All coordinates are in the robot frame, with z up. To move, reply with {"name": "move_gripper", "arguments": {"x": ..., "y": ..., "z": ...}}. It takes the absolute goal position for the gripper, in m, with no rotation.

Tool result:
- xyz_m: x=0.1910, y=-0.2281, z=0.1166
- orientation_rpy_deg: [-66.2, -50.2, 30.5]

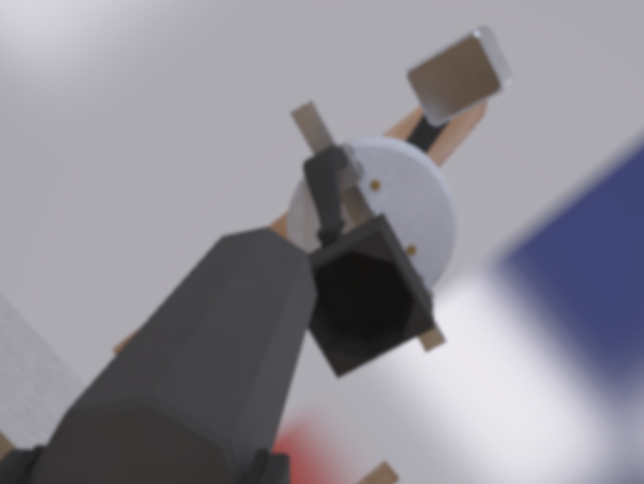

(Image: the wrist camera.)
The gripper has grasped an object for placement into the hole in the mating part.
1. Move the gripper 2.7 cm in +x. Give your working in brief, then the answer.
Now at x=0.1910, y=-0.2281, z=0.1166
Move by x=0.0270, y=0.0000, z=0.0000
x: 0.1910 + 0.0270 = 0.2180
y: -0.2281 + 0.0000 = -0.2281
z: 0.1166 + 0.0000 = 0.1166
=> {"name": "move_gripper", "arguments": {"x": 0.2180, "y": -0.2281, "z": 0.1166}}
